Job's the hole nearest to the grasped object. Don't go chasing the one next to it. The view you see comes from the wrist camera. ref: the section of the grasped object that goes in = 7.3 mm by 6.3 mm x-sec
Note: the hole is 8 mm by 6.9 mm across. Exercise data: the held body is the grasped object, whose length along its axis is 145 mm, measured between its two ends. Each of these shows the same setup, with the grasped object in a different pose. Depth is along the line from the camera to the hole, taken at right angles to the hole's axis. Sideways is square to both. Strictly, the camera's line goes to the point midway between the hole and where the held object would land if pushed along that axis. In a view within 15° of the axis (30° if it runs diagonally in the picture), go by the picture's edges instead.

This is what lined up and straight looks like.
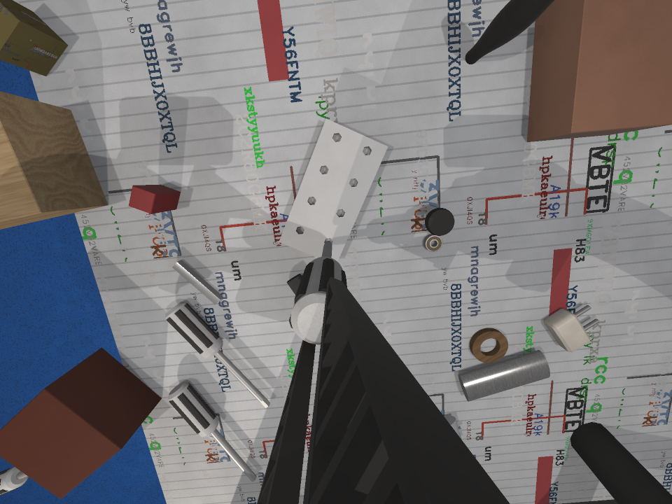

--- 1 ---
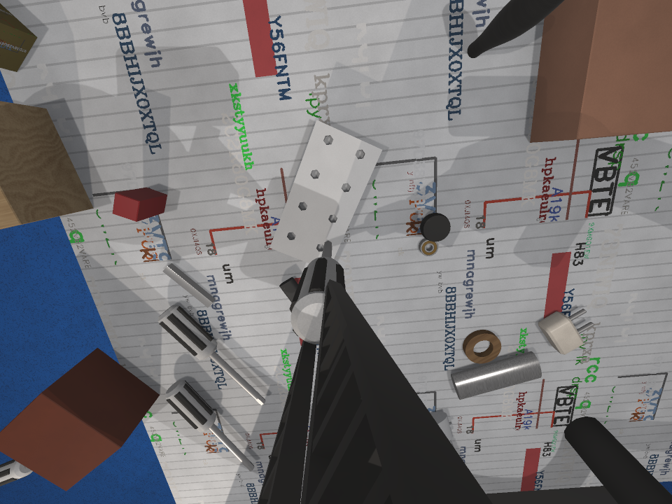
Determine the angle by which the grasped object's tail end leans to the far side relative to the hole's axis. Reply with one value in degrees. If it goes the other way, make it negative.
-4
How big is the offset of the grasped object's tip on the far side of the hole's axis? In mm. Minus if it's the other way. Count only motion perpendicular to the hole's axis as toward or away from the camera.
-5
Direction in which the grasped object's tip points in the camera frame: [0.00, -0.24, 0.97]
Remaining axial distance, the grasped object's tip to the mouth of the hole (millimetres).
Unclear from this far: about 0 to 11 mm. A closer look would help.

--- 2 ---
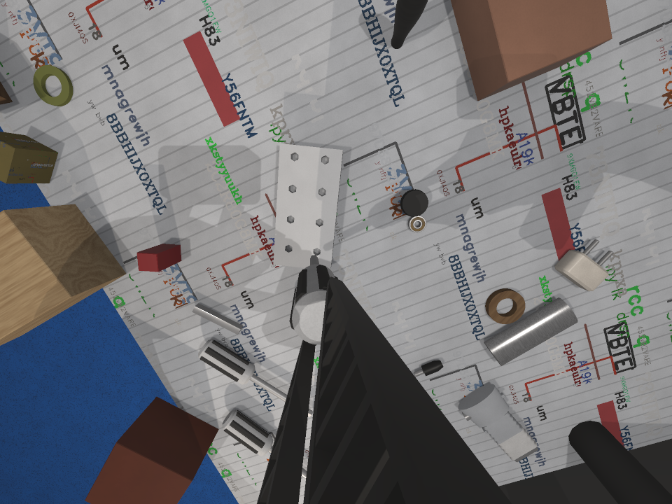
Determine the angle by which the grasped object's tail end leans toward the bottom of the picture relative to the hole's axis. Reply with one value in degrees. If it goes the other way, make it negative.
-5
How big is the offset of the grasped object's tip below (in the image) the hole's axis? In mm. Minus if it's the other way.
0
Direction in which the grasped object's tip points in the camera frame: [-0.09, -0.15, 0.98]
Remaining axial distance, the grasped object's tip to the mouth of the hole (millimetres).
Unclear when looking along the axis: about 6 to 35 mm. A side view would help.

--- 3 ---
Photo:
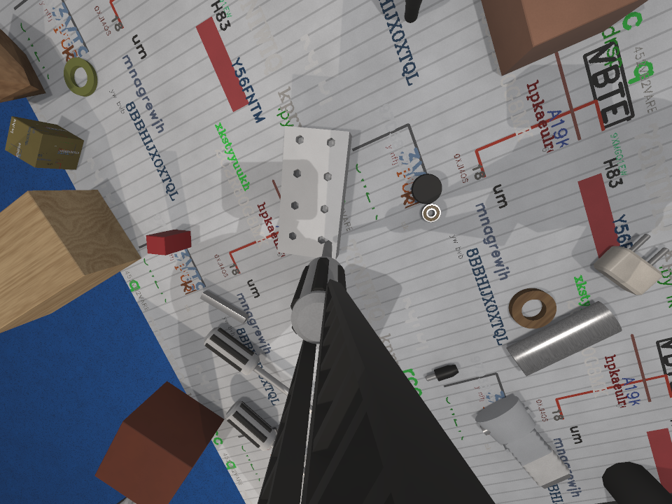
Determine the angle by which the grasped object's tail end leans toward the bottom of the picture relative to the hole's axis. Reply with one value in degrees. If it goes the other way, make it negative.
+1
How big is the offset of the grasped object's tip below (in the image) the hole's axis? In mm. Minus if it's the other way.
+1
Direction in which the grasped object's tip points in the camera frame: [0.00, -0.24, 0.97]
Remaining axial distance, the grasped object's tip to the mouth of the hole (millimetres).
Unclear from this far: about 0 to 23 mm. A closer look would help.

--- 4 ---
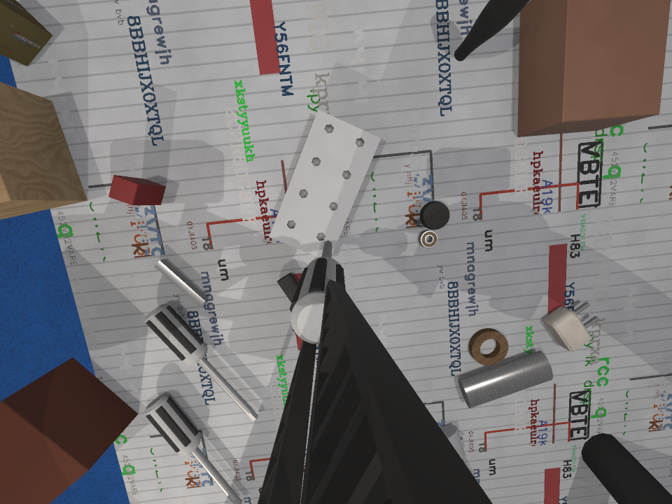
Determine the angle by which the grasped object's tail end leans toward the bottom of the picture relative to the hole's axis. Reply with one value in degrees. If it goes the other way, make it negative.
+4
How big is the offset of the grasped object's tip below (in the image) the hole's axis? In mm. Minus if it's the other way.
+7
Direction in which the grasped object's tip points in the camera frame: [0.00, -0.24, 0.97]
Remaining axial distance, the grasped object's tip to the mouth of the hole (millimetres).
Unclear when looking along the axis: about 0 to 9 mm. A side view would help.

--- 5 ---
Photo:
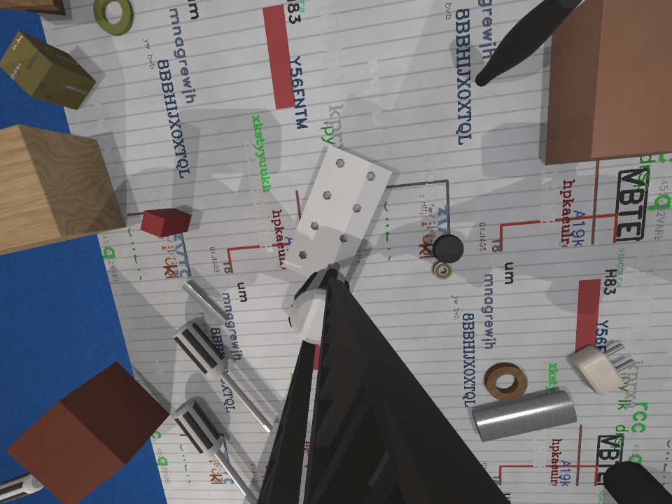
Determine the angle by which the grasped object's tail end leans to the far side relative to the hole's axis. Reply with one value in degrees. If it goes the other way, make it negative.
-6
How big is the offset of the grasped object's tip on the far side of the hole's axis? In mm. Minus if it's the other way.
-3
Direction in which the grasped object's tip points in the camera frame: [0.05, -0.10, 0.99]
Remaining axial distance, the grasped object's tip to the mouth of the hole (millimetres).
Unclear from this far: about 0 to 10 mm. A closer look would help.

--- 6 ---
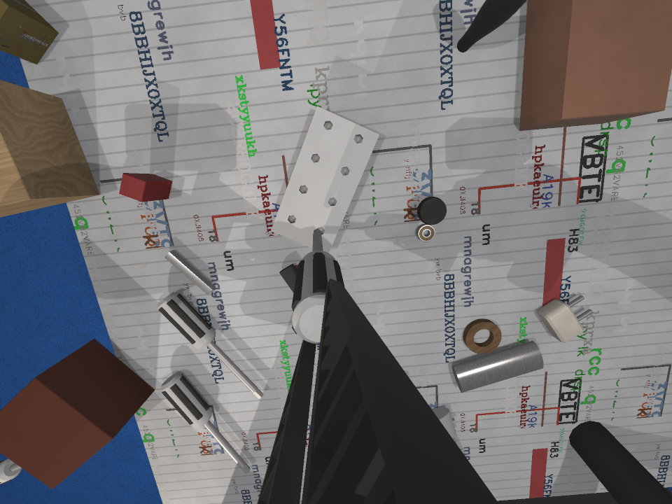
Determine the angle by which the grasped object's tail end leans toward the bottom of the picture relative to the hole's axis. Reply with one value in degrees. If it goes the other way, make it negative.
+4
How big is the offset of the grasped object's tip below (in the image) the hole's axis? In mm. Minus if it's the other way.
-1
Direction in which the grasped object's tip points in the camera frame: [-0.07, -0.31, 0.95]
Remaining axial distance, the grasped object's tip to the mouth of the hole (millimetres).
Unclear when looking along the axis: about 0 to 22 mm. A side view would help.
